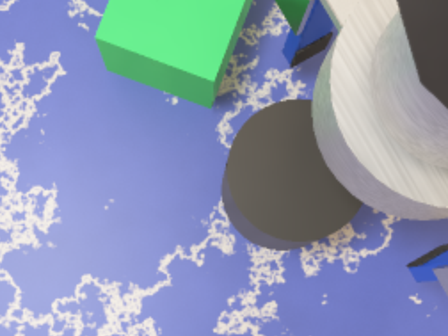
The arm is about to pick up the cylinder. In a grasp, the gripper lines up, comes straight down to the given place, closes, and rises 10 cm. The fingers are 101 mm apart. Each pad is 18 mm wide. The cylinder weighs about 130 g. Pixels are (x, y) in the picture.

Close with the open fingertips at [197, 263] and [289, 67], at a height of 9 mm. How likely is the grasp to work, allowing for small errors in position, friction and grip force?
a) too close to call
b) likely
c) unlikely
a
